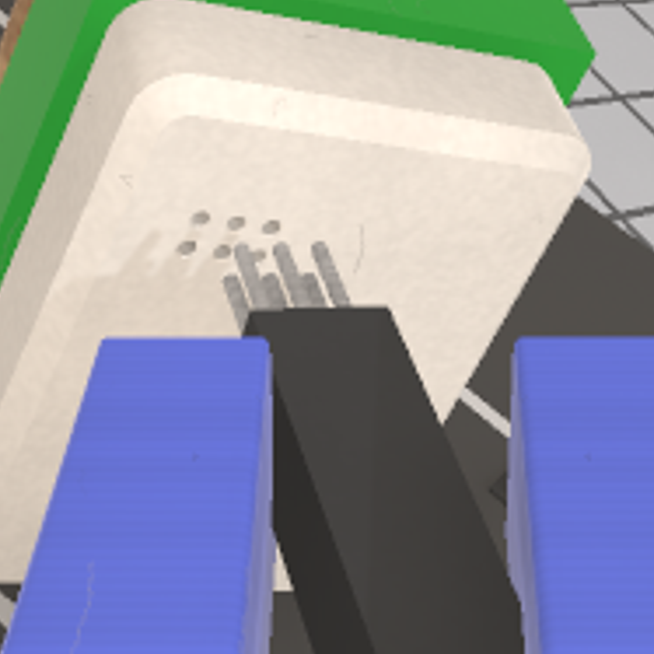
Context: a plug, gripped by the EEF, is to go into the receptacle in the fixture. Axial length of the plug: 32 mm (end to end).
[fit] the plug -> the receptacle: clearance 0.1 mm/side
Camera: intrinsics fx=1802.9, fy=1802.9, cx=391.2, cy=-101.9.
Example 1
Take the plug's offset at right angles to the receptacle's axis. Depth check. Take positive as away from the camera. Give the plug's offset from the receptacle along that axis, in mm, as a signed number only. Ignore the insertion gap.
-4
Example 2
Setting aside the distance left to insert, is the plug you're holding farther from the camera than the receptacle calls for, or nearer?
Nearer
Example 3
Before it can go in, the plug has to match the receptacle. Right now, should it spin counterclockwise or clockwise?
clockwise
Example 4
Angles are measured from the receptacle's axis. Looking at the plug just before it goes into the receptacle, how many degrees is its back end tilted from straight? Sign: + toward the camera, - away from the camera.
-2°
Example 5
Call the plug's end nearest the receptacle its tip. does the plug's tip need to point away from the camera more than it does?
yes
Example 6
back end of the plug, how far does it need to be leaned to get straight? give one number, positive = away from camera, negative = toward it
-2°
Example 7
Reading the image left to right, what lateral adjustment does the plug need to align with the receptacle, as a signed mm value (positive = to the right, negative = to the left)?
-2 mm
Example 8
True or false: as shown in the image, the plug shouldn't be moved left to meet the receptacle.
False
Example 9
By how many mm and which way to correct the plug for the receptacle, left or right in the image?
2 mm left
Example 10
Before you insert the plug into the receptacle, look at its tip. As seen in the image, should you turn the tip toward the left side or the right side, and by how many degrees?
The right side, 3 degrees
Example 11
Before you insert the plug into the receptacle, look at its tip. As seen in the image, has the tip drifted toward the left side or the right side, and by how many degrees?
The left side, 3 degrees
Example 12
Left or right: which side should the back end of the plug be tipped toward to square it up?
Left
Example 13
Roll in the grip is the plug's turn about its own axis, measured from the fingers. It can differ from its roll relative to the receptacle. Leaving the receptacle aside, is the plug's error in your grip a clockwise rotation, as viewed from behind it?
Yes
